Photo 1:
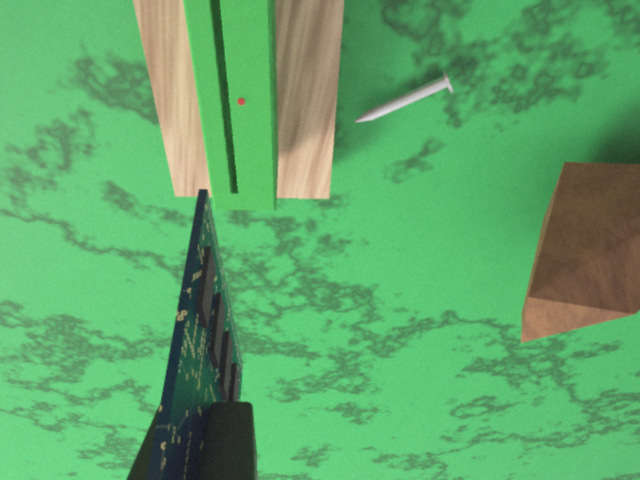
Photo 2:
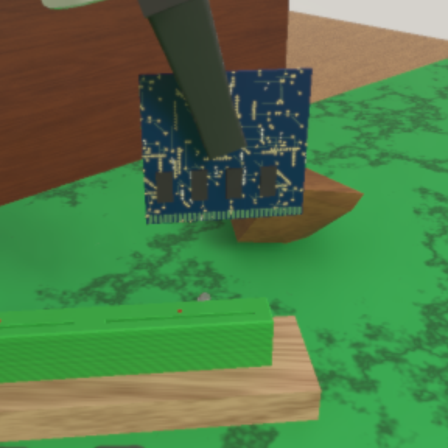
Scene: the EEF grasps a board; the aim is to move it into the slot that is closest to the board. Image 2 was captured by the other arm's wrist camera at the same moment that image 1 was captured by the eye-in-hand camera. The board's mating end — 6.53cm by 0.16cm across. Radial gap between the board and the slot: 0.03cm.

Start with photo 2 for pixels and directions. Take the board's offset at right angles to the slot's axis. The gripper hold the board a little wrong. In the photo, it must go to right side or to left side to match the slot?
Left side
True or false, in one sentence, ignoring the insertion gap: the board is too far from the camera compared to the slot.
True, it is too far from the camera.
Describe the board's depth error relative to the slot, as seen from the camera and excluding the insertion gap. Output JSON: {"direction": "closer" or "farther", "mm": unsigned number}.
{"direction": "farther", "mm": 4}
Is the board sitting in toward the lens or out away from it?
out
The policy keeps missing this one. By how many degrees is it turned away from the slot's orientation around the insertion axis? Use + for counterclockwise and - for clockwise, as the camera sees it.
2°
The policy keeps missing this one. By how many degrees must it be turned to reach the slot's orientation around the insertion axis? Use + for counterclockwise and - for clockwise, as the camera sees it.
-2°
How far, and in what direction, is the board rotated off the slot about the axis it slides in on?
2 degrees counterclockwise
